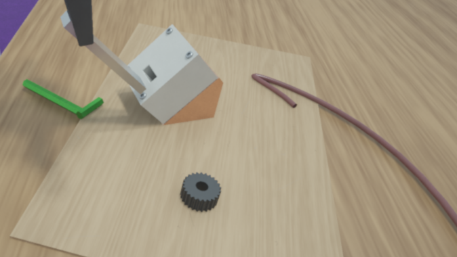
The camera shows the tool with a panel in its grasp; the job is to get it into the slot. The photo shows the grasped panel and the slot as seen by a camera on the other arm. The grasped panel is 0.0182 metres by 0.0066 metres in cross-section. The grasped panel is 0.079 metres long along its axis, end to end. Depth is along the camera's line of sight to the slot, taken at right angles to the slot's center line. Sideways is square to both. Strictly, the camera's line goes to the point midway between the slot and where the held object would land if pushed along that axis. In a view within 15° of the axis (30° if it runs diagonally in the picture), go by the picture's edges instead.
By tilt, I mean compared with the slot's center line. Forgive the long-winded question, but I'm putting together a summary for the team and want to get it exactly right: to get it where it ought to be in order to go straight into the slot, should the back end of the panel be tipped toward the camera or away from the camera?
Toward

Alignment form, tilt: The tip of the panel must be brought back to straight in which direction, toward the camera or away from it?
The tip must be brought back 6° away from the camera.

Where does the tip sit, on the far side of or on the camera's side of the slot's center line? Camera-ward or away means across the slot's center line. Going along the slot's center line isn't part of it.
camera's side

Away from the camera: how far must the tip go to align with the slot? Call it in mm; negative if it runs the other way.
11.2

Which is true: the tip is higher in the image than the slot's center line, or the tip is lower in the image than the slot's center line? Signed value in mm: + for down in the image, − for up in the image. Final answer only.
12.1

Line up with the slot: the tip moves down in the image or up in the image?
up
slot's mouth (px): [149, 73]
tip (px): [140, 85]
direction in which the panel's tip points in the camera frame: [0.63, 0.47, 0.63]
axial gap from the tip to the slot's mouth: 6.9 mm
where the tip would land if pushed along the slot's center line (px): [145, 90]
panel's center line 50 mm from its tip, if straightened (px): [98, 48]
